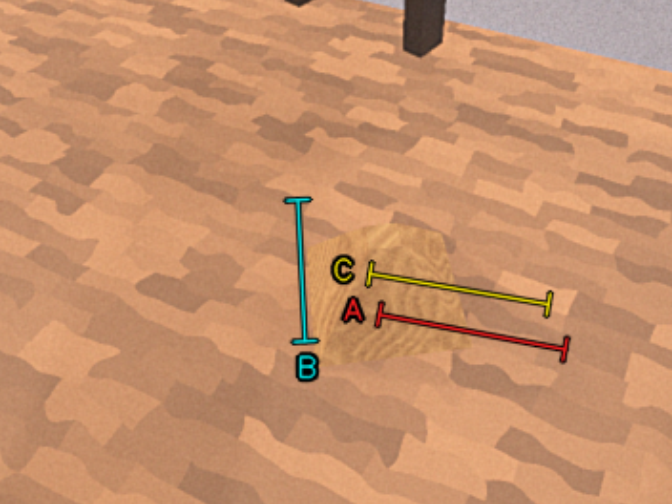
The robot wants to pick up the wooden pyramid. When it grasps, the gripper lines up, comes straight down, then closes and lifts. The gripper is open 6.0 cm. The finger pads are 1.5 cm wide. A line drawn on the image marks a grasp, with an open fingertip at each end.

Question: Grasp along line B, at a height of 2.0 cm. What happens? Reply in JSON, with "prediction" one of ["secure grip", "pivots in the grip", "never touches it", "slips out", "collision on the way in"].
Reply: {"prediction": "never touches it"}
